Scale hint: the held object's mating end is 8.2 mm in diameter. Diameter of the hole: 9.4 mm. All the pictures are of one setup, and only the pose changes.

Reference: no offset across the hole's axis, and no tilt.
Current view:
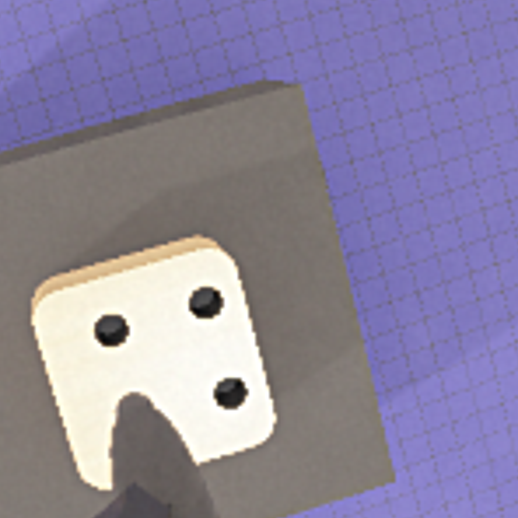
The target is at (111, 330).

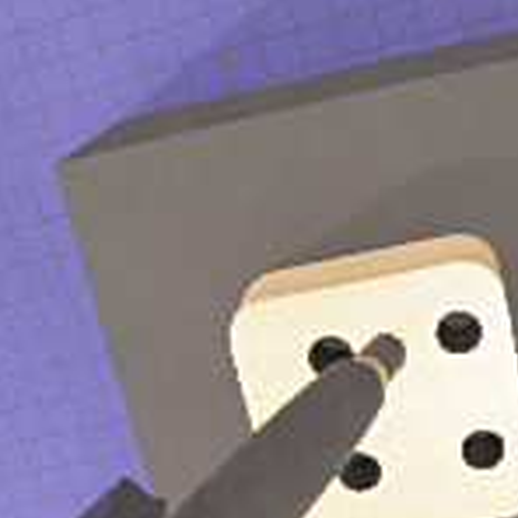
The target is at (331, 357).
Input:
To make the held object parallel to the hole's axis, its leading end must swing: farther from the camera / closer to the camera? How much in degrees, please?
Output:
9 deg farther

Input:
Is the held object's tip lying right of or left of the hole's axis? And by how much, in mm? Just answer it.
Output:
11 mm right

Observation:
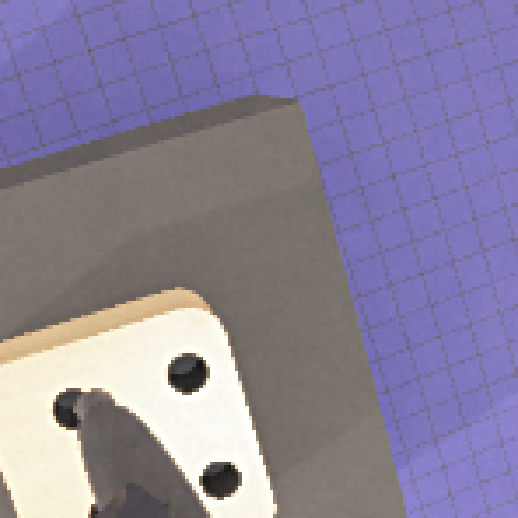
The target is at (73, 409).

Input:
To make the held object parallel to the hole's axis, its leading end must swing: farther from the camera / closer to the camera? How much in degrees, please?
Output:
1 deg farther

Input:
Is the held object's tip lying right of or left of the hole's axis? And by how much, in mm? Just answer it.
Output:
5 mm right
